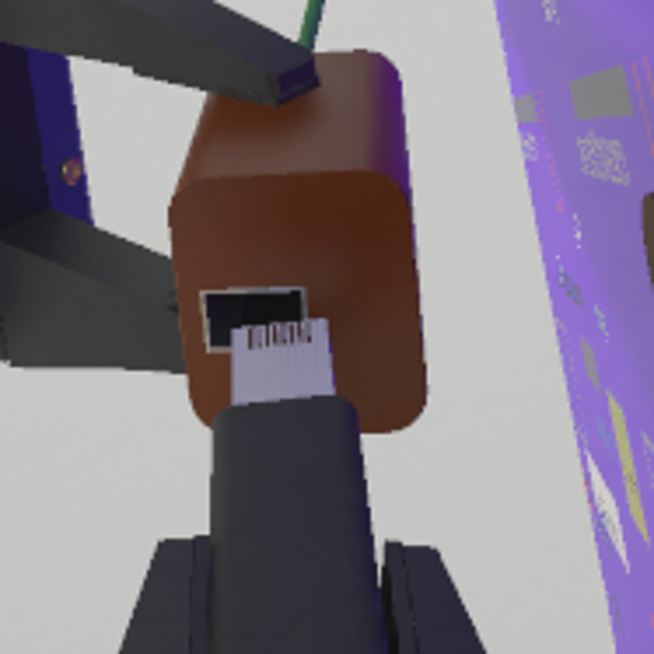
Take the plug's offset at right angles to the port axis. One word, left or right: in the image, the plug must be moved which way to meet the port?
left
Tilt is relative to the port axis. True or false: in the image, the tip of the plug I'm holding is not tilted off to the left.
False
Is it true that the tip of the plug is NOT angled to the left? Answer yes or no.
no
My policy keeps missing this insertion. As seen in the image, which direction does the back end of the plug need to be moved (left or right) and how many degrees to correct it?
Left, 7 degrees
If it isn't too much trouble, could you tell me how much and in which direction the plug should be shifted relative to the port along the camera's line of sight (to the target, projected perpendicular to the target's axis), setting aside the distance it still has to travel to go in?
1.2 mm toward the camera
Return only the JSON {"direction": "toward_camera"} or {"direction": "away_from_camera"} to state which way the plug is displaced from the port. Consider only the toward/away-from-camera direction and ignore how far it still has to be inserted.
{"direction": "away_from_camera"}
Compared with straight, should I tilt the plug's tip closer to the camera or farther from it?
Farther from the camera.
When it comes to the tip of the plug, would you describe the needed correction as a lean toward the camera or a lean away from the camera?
Away
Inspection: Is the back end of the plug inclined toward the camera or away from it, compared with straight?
The back end is inclined 9° away from the camera.
